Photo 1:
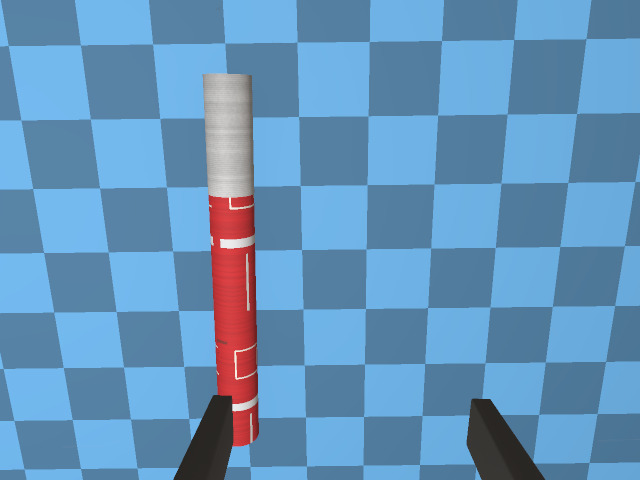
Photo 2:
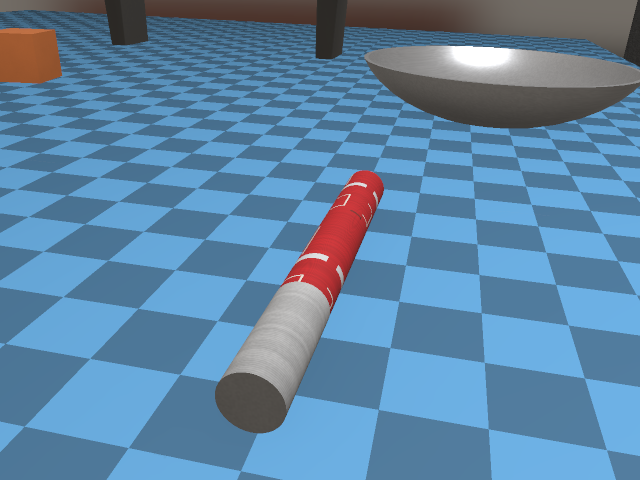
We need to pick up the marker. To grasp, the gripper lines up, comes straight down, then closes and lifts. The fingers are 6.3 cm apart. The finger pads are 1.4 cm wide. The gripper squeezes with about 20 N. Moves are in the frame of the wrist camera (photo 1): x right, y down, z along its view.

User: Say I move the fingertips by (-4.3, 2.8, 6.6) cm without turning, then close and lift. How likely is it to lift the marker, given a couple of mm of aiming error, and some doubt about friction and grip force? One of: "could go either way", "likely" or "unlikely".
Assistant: could go either way

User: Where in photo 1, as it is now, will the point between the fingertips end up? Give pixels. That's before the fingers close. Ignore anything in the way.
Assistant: (233, 429)

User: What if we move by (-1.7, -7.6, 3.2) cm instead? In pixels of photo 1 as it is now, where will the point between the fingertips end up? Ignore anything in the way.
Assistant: (294, 156)

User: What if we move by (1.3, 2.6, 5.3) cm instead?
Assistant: (377, 437)

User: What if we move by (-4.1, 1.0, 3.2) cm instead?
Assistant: (220, 414)

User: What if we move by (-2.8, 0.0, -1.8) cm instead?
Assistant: (232, 450)

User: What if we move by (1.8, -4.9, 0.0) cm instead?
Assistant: (420, 237)

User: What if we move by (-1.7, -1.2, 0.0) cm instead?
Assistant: (287, 377)
